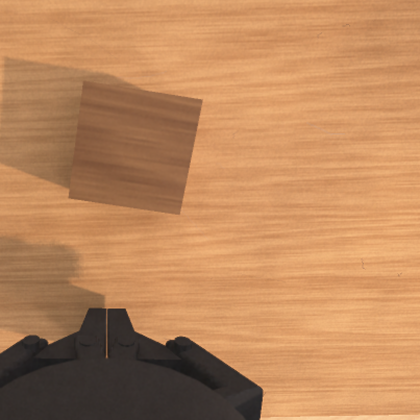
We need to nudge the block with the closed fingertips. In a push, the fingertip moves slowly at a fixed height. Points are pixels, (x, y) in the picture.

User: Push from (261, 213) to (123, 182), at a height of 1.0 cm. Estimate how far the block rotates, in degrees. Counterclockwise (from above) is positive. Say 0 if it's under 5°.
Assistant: -29

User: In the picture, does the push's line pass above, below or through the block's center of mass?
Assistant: Below it

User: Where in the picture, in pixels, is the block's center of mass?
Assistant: (131, 150)

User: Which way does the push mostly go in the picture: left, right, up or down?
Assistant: left
